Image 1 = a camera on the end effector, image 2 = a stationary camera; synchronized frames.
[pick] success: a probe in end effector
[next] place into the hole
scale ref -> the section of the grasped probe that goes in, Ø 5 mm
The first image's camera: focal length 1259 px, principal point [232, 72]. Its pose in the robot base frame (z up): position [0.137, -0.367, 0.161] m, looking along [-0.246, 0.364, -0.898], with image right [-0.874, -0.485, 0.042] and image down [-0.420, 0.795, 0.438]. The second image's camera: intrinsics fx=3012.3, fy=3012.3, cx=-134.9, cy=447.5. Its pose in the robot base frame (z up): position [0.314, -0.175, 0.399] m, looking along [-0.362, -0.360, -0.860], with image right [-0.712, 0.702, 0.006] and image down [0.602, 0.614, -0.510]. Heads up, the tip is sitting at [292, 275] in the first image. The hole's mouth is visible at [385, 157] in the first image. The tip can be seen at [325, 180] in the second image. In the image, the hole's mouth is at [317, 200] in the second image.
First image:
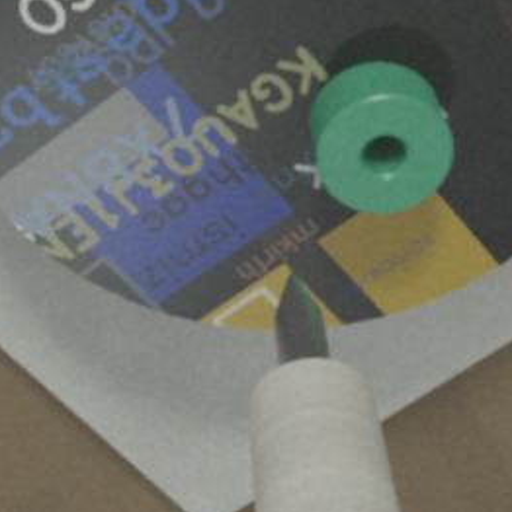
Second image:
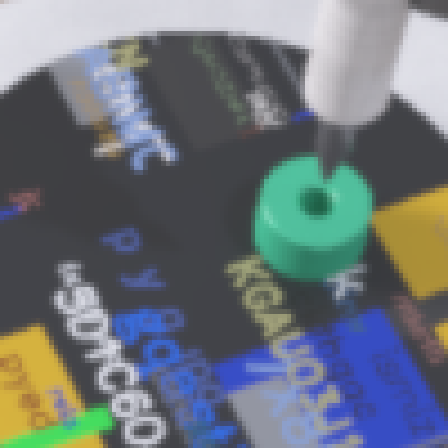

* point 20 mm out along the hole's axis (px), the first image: [413, 250]
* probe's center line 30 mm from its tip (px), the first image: [322, 486]
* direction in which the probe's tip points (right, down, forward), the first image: [-0.04, -0.44, 0.90]
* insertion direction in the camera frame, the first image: [-0.04, -0.44, 0.90]
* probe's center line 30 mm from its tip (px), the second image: [356, 48]
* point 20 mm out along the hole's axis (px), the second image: [336, 120]
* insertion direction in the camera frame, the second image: [-0.01, 0.51, 0.86]
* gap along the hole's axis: 23.1 mm
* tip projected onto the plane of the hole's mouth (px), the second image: [303, 272]
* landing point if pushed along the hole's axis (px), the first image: [275, 164]
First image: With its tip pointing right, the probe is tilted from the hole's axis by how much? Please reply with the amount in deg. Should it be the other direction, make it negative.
0
